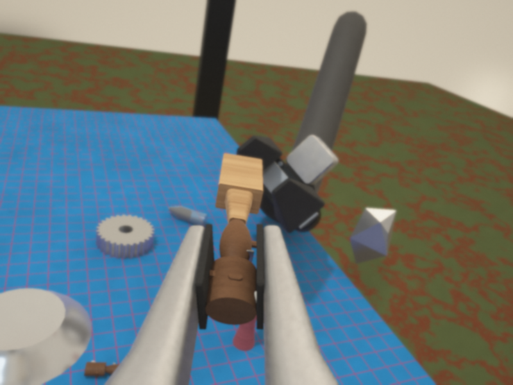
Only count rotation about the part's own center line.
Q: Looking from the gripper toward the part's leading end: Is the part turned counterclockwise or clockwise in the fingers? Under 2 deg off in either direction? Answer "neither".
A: Clockwise
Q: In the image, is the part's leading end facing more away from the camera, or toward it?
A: Away
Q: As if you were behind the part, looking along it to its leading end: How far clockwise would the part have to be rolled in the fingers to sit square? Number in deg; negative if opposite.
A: -11
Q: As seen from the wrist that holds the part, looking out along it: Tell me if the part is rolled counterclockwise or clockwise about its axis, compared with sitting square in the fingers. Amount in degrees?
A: Clockwise, 11 deg
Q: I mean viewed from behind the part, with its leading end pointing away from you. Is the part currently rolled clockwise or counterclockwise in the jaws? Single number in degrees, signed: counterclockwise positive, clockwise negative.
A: -11
